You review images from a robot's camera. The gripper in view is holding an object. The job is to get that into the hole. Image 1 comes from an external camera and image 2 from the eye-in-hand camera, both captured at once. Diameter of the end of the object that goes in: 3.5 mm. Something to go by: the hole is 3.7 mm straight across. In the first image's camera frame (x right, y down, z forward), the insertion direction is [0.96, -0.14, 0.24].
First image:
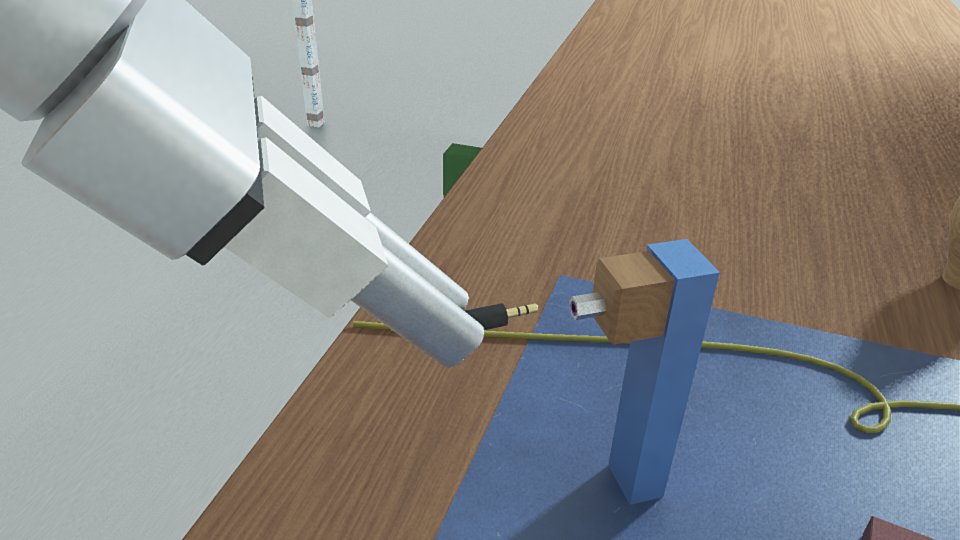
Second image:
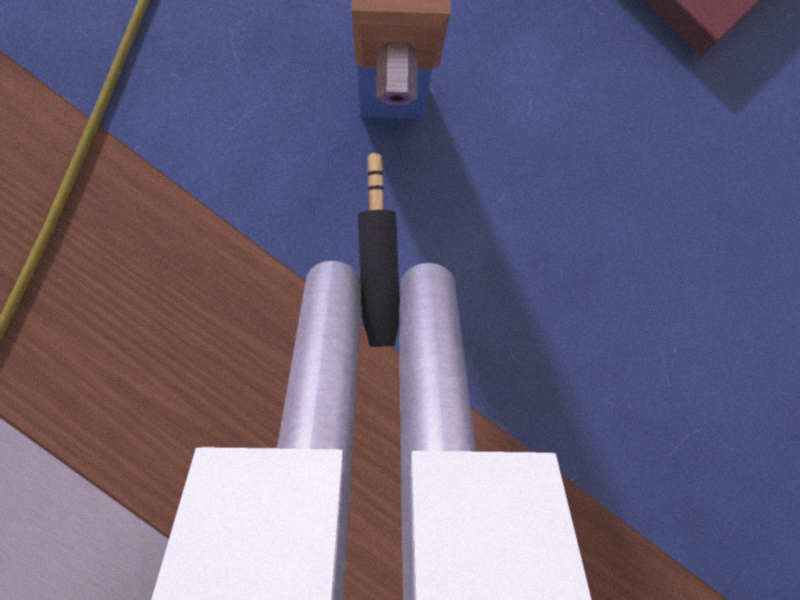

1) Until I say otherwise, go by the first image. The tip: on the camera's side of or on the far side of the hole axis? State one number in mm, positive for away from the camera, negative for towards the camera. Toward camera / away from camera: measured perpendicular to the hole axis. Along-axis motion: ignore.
4
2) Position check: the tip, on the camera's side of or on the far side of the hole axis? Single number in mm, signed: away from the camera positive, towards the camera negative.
4
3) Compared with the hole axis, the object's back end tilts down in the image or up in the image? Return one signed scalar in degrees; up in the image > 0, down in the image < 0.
-2.2
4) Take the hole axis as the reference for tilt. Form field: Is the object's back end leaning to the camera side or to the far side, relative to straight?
The back end leans 2.8° to the camera side.
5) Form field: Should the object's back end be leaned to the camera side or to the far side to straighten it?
The back end should be leaned 2.8° to the far side.
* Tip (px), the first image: (537, 307)
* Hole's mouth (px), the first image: (573, 308)
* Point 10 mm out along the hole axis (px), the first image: (549, 312)
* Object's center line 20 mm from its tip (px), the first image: (489, 317)
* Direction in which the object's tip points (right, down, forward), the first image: [0.94, -0.17, 0.29]
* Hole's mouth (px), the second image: (396, 98)
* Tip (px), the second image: (374, 154)
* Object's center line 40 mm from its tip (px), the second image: (381, 325)
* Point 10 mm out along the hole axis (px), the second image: (395, 139)
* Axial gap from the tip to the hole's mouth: 13 mm
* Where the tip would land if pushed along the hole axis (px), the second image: (375, 98)
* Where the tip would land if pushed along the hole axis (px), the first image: (568, 302)
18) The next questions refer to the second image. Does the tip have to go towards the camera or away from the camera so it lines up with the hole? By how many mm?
Towards, 1 mm
